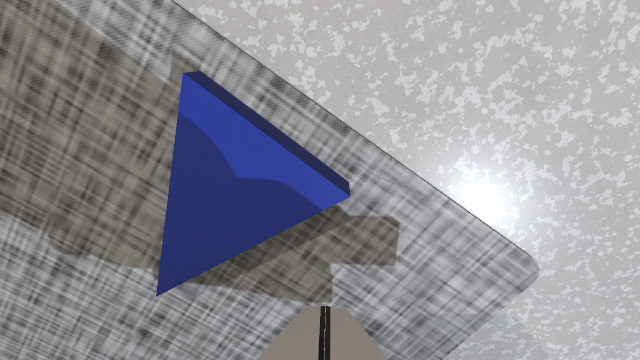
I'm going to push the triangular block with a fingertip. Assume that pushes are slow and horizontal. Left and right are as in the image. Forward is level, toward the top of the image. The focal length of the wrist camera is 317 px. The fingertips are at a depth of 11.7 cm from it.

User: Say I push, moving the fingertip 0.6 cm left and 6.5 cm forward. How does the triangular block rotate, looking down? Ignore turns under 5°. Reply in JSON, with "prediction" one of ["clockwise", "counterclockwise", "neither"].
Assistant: {"prediction": "counterclockwise"}

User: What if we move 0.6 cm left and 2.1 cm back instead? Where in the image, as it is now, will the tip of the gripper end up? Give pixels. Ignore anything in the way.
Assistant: [309, 355]

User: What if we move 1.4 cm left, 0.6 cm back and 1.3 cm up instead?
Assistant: [282, 358]

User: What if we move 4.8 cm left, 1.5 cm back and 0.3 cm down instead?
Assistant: [203, 334]
